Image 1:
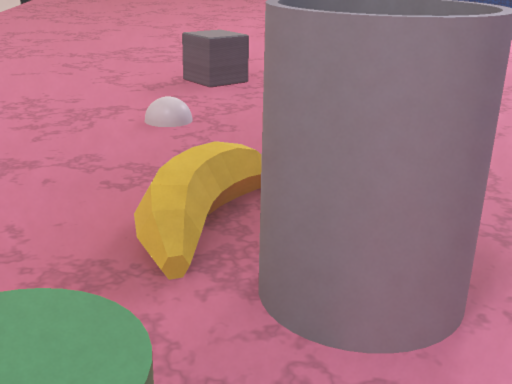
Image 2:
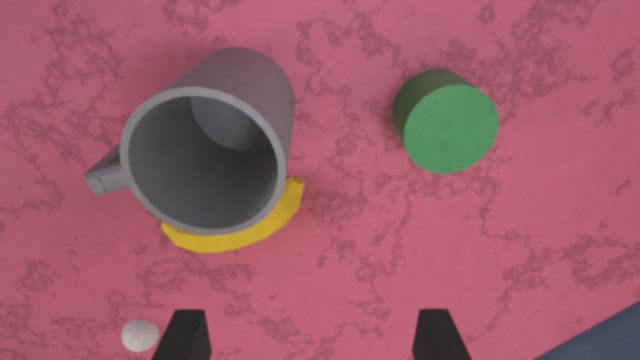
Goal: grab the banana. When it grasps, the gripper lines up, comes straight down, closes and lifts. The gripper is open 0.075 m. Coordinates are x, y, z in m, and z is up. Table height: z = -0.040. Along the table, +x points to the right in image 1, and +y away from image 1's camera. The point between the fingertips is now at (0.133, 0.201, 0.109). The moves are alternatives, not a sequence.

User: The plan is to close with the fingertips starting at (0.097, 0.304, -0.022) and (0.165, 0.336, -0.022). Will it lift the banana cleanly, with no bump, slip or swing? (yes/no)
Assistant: no

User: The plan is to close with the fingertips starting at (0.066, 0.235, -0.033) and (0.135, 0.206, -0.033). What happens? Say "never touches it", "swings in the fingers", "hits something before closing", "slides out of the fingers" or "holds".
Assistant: hits something before closing

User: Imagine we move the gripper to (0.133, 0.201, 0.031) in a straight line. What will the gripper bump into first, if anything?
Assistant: The mug

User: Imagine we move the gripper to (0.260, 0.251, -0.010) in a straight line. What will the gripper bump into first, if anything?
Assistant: The mug

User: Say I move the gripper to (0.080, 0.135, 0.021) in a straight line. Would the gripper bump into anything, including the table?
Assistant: No.
